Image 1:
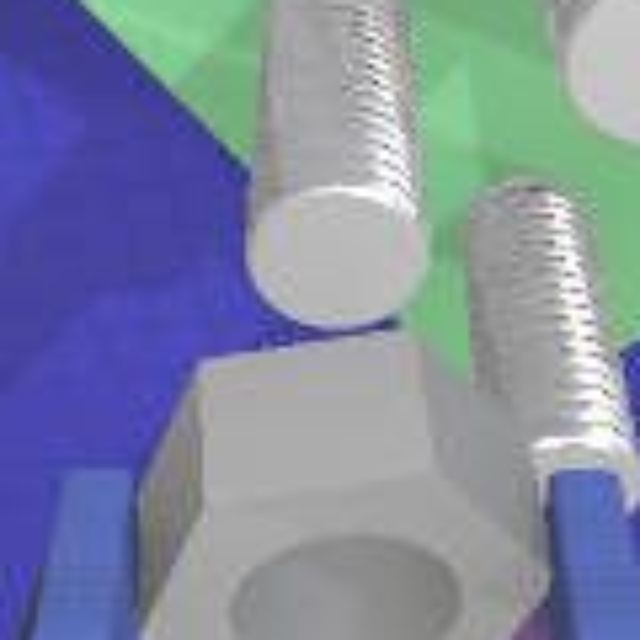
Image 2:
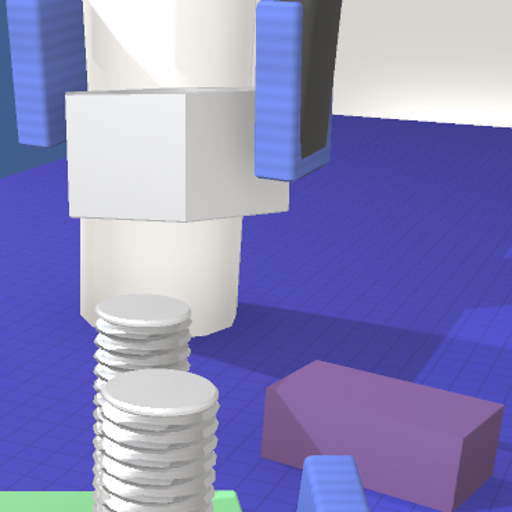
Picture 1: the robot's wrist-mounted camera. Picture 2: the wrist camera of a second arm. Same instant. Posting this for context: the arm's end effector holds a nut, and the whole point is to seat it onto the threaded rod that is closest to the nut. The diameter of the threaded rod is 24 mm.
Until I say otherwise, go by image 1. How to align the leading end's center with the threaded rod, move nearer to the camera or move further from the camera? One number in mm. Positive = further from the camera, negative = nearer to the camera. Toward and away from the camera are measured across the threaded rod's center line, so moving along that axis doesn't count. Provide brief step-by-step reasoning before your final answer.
Image 1: leading end at (330, 464), threaded rod at (337, 262)
Image 2: leading end at (173, 207), threaded rod at (160, 387)
Let g be the gap along the axis, d the offset away from image 1's camera, and s the offset to the right in image 1
s ≈ -0.6 mm
In image 1 it looks 22.5 mm out along the axis: 0.6 g + 0.8 d = 22.5
In image 2 it looks 33.3 mm out along the axis: 0.93 g + 0.3 d + 0.2 s = 33.3
Solving: g = 35.4 mm, d = 1.5 mm
Final answer: -1.5
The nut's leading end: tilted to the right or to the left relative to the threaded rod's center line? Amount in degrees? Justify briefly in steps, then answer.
Leading end at (330, 464)
20 mm back along its center line: (346, 606)
If it were straight, that would be at (330, 600)
The difference has a component of 16.3 px to the right
At about 9.68 px/mm, that's 16.3 / 9.68 = 1.7 mm
Its back end leans asin(1.7 / 20) = 5° that way, so its leading end points to the left
Final answer: Left, 5°
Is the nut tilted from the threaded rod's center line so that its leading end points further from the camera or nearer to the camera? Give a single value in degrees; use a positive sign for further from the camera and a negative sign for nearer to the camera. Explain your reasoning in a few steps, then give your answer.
If it were straight, the nut would be seen about 44° from end-on
It's seen about 48° from end-on
Its back end leans 48 - 44 = 4° further from the camera, so its leading end points nearer to the camera
Final answer: -4
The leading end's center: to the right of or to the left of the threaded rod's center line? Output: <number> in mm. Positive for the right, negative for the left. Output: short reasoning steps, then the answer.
Leading end at (330, 464), threaded rod at (337, 262)
Gap along the axis ≈ 35.3 mm
Pushed straight on, it lands at (332, 271)
Its miss has a component of 5.1 px to the left
Scale that way ≈ 7.84 px/mm
Offset = 5.1 / 7.84 = 0.7 mm
Final answer: -0.7
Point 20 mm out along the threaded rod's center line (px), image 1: (336, 365)
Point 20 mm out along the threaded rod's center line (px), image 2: (163, 289)
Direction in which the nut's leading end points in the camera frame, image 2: [0.03, 0.94, 0.33]
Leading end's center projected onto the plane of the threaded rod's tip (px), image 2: (167, 386)
